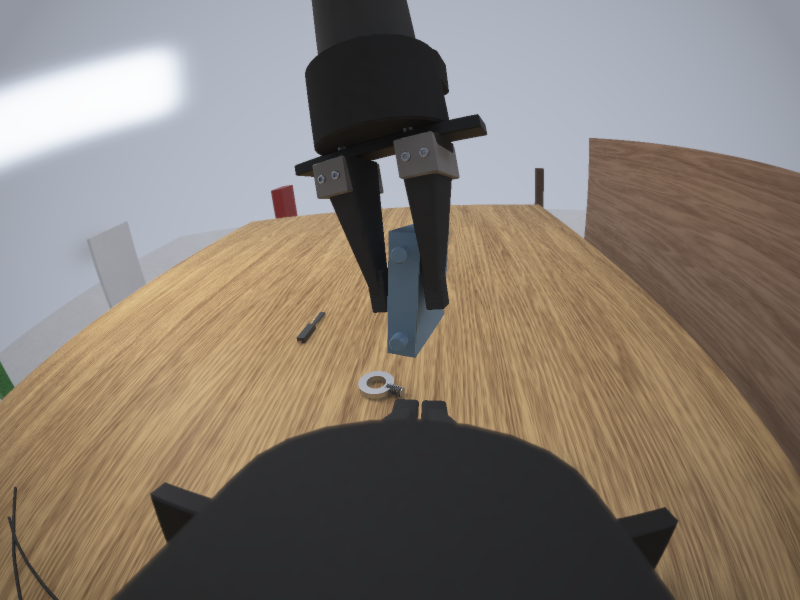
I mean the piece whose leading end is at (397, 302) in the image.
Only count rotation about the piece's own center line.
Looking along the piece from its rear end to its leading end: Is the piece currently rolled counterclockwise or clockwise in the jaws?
Counterclockwise
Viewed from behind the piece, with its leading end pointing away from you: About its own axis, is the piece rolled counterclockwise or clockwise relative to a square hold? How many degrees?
Counterclockwise, 12 degrees
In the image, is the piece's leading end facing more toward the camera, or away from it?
Toward
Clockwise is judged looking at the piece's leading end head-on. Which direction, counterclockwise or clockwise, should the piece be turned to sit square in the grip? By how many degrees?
Counterclockwise, 12 degrees
